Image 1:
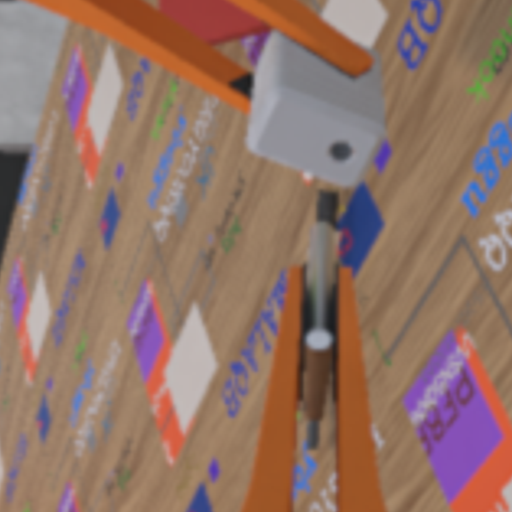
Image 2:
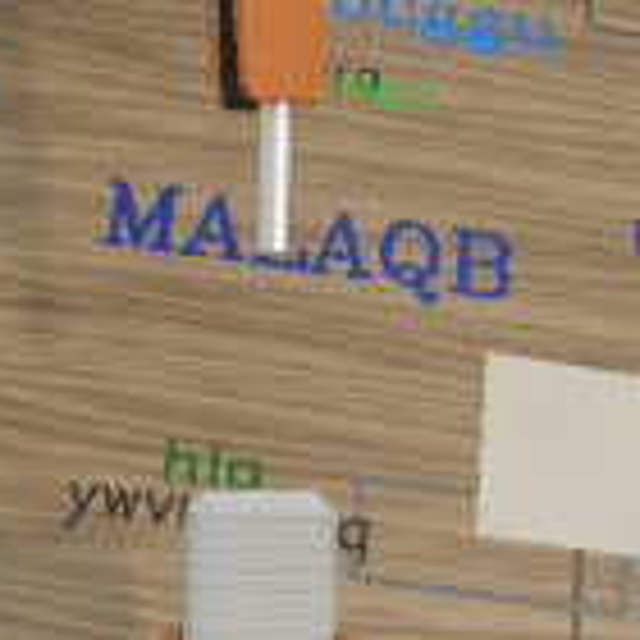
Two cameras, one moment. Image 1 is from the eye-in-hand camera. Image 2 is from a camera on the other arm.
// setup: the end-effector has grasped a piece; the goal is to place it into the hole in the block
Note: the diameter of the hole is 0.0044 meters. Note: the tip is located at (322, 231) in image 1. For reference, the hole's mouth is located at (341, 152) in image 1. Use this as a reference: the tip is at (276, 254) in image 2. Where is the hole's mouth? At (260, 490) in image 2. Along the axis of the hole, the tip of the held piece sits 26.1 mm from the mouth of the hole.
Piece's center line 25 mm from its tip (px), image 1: (319, 323)
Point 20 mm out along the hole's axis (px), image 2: (263, 311)
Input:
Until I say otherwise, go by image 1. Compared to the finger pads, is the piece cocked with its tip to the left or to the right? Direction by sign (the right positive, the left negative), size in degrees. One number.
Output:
0
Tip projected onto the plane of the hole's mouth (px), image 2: (272, 491)
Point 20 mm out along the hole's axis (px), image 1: (341, 211)
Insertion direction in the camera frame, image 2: [-0.02, 1.00, 0.07]
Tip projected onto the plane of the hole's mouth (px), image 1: (323, 152)
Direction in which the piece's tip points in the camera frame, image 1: [0.04, -0.59, 0.81]
